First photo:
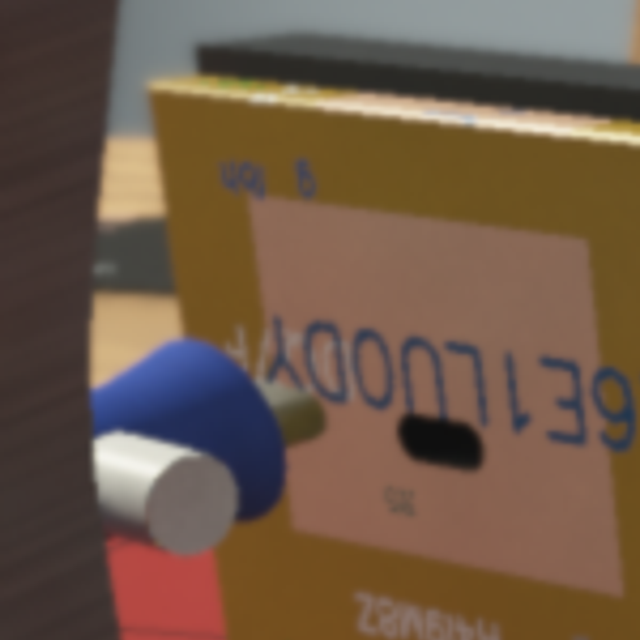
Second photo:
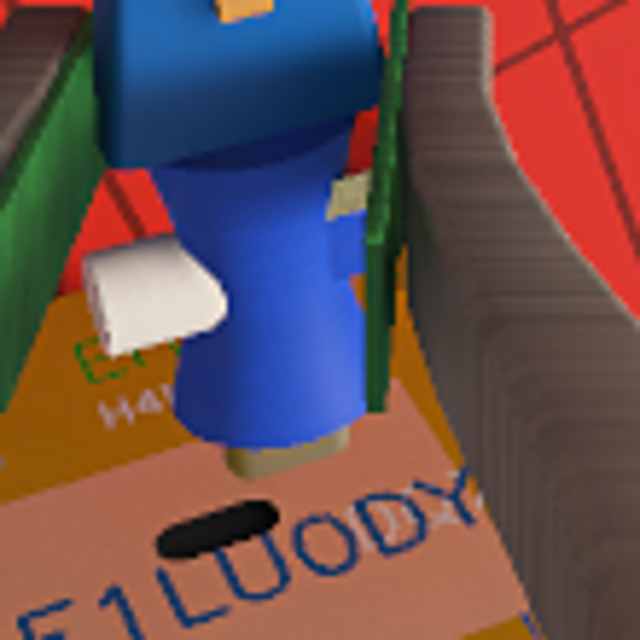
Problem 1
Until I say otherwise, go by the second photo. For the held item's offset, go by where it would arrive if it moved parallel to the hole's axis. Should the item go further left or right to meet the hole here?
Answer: left
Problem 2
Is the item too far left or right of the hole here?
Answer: right
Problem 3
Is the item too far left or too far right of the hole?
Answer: right
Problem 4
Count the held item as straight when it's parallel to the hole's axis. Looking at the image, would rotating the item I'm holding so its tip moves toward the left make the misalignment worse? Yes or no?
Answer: No
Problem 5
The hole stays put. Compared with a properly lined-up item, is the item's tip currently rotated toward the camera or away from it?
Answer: The tip is rotated 4° toward the camera.
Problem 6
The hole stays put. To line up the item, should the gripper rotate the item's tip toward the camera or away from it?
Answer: Rotate the tip 4° away from the camera.
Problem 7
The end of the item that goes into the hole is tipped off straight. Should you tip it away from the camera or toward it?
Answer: away
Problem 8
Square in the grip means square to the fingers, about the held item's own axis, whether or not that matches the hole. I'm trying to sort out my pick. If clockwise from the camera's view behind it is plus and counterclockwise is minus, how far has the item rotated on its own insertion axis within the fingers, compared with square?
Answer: -22°
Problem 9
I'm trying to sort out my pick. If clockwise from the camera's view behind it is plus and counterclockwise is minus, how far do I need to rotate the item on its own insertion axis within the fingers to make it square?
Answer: 22°
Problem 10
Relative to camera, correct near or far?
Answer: Far
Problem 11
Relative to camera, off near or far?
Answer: Near
